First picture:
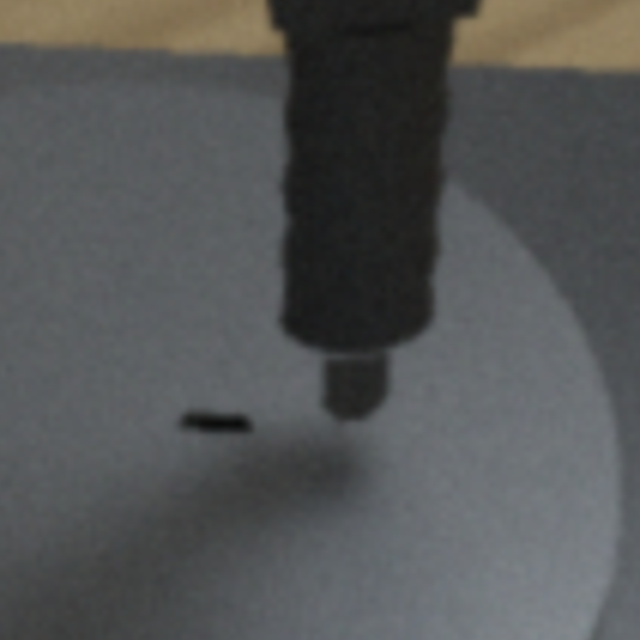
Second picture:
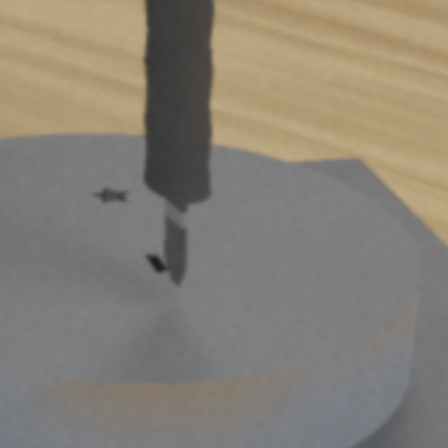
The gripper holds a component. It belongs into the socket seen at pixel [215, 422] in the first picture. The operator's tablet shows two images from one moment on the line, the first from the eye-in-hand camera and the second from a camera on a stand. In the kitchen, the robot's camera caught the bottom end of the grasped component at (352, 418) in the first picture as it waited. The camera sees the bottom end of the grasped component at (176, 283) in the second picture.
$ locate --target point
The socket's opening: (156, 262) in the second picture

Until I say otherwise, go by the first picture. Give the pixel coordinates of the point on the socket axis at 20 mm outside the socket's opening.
(221, 212)
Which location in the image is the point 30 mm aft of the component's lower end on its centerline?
(367, 104)
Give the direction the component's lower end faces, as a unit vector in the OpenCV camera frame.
[-0.02, 0.76, 0.65]
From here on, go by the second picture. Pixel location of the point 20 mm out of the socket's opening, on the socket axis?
(167, 84)
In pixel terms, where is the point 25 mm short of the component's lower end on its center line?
(178, 48)
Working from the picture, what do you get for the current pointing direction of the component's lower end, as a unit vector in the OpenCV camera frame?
[-0.03, 0.92, 0.40]
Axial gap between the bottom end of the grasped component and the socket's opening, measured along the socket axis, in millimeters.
1.8 mm
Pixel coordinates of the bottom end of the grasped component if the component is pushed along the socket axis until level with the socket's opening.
(175, 299)
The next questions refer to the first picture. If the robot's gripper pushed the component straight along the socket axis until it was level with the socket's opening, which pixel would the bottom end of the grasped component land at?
(351, 436)
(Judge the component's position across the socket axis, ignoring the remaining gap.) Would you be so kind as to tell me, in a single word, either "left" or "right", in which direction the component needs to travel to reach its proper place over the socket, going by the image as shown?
left
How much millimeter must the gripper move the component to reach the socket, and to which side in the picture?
8.9 mm to the left
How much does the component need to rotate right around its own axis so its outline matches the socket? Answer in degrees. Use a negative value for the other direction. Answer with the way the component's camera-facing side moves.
-9
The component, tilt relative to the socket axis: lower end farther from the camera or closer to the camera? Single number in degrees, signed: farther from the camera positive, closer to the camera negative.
2
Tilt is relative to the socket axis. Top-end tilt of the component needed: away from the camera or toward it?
The top end needs tilting 2° away from the camera.
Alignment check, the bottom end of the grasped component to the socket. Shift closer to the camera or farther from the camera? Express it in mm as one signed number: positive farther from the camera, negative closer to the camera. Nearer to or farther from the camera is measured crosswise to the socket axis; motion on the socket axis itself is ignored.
0.5
